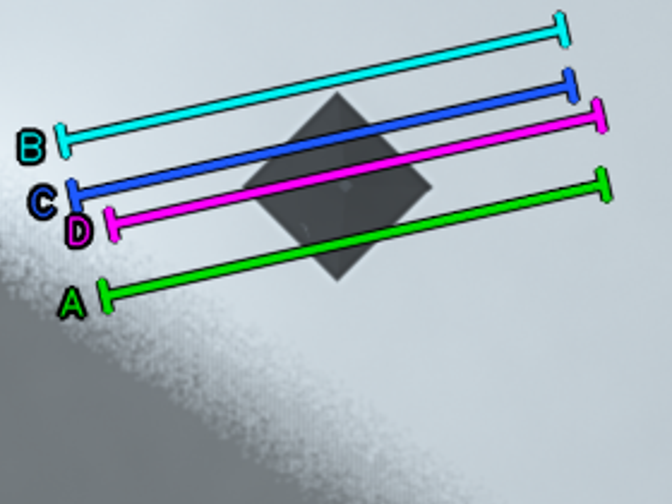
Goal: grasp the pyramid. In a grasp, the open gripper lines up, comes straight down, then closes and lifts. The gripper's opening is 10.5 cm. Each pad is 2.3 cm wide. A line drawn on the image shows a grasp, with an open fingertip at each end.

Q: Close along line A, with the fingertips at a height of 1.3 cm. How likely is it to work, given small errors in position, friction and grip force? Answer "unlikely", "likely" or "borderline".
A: unlikely
